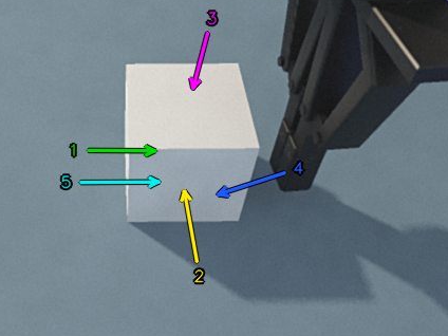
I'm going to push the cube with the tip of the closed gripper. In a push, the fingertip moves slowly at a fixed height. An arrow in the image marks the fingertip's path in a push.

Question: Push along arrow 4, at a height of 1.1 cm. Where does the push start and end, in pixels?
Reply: From [284, 173] to [218, 194]

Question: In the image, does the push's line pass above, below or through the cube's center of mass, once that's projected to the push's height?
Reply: Below it

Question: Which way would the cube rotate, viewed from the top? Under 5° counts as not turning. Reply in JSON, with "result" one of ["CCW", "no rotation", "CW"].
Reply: {"result": "CW"}
